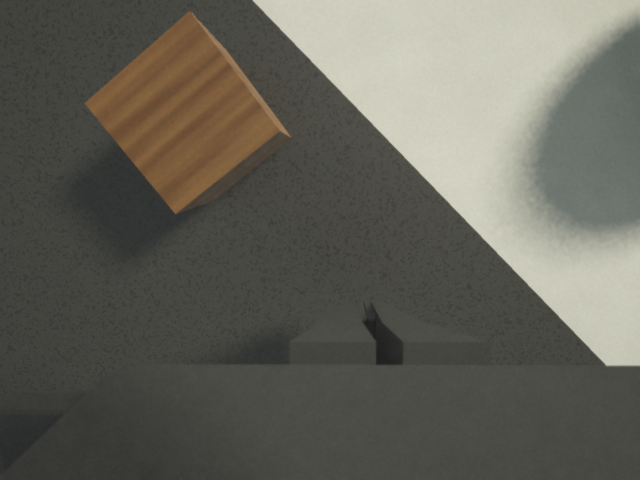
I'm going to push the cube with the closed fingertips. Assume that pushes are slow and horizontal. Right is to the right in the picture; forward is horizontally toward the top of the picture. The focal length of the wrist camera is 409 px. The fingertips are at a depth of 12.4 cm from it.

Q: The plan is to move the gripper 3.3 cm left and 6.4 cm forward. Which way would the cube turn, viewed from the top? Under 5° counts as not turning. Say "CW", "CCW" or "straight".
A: CCW
